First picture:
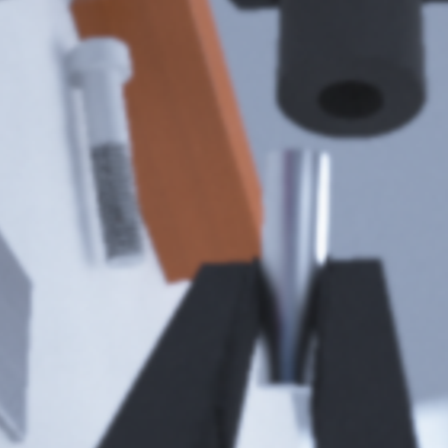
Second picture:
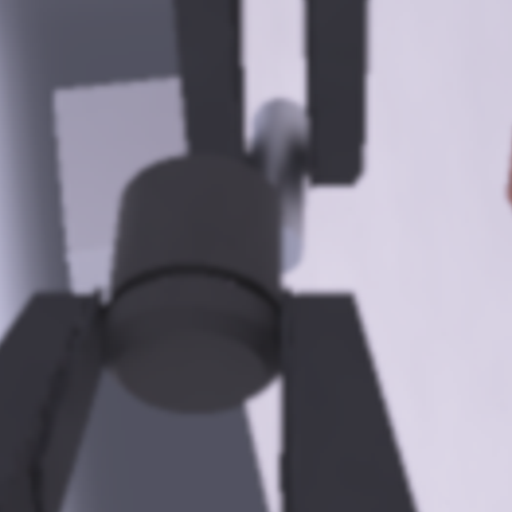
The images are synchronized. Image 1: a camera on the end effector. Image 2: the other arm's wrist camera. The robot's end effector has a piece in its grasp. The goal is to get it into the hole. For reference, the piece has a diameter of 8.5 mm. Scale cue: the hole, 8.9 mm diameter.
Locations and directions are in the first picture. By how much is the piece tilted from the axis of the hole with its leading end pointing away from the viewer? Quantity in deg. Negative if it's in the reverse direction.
-13
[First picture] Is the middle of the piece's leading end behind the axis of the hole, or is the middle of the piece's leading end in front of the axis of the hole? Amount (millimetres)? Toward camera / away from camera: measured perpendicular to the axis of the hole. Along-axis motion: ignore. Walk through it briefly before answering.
The first picture: leading end at (297, 158), hole at (350, 100)
The second picture: leading end at (270, 250), hole at (201, 209)
Let g be the gap along the axis, d the offset away from the first picture's camera, and s the offset to the right in the first picture
s ≈ -7.0 mm
In the first picture it looks 8.1 mm out along the axis: 0.82 g + 0.57 d + 0.02 s = 8.1
In the second picture it looks -4.6 mm out along the axis: 0.74 g - 0.66 d - 0.14 s = -4.6
Solving: g = 2.3 mm, d = 11.1 mm
Answer: behind, 11.1 mm
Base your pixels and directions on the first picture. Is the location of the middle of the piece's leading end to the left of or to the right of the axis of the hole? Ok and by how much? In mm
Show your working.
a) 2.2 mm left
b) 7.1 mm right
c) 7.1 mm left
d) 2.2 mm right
Leading end at (297, 158), hole at (350, 100)
Gap along the axis ≈ 2.3 mm
Pushed straight in, it lands at (297, 144)
Its miss has a component of 52.2 px to the left
Scale that way ≈ 7.4 px/mm
Offset = 52.2 / 7.4 = 7.1 mm
Answer: c
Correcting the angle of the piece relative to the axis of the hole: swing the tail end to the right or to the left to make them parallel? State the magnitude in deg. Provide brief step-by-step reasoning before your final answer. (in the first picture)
Leading end at (297, 158)
30 mm back along its center line: (288, 375)
If it were straight, that would be at (290, 363)
The difference has a component of 3.1 px to the left
At about 7.79 px/mm, that's 3.1 / 7.79 = 0.4 mm
Its tail end leans asin(0.4 / 30) = 1° that way, so its leading end points to the right
Answer: right, 1°
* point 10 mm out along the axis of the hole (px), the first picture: (350, 166)
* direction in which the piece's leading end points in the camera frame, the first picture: [0.03, -0.96, 0.27]
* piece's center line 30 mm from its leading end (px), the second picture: (280, 128)
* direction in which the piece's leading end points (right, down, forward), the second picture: [-0.03, 0.57, -0.82]
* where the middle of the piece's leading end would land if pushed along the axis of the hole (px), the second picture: (270, 264)
